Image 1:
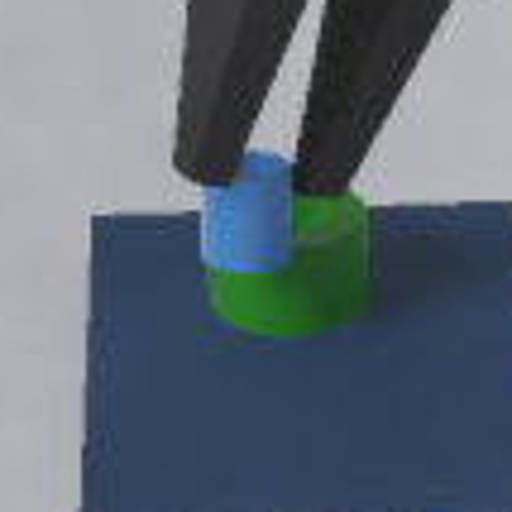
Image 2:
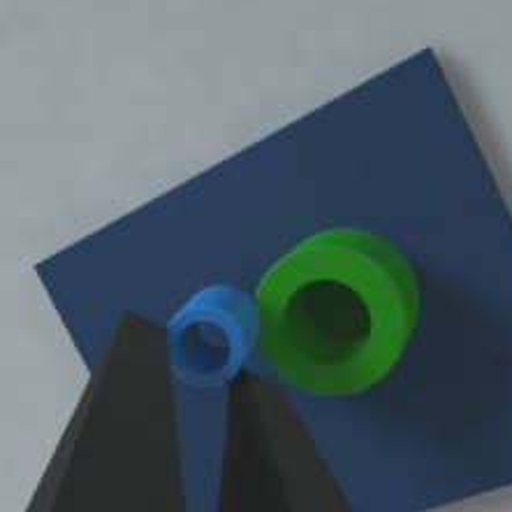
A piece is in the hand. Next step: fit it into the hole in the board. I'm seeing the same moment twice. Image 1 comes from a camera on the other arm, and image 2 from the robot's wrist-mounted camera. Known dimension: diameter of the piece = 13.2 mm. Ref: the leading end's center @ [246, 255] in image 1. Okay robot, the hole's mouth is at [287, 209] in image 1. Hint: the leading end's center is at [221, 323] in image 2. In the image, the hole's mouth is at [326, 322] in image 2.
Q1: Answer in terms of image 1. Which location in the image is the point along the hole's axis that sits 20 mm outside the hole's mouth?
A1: [285, 95]
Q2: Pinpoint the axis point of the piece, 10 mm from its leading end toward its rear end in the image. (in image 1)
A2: [246, 193]
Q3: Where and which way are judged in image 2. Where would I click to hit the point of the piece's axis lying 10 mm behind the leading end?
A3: [210, 338]
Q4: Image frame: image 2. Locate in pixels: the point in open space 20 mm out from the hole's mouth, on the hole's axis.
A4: [297, 359]
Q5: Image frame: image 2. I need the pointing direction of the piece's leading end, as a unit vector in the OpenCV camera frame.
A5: [0.24, -0.26, 0.94]
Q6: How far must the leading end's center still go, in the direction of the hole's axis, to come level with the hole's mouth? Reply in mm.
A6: 1.1 mm
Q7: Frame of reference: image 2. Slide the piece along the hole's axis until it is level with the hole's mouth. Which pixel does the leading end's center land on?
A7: [223, 321]
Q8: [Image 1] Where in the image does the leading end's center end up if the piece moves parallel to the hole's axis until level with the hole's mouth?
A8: [246, 262]
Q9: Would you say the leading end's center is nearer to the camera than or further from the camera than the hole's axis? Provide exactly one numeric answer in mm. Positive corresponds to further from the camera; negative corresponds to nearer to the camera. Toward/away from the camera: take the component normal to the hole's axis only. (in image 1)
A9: -16.7
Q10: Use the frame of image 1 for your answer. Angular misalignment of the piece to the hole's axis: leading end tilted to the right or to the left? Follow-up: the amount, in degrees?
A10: left, 2°
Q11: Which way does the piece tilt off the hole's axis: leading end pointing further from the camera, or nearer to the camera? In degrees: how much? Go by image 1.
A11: nearer, 8°
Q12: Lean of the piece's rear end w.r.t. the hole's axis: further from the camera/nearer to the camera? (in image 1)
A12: further
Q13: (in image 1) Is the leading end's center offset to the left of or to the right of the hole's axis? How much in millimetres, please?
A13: left, 6.5 mm
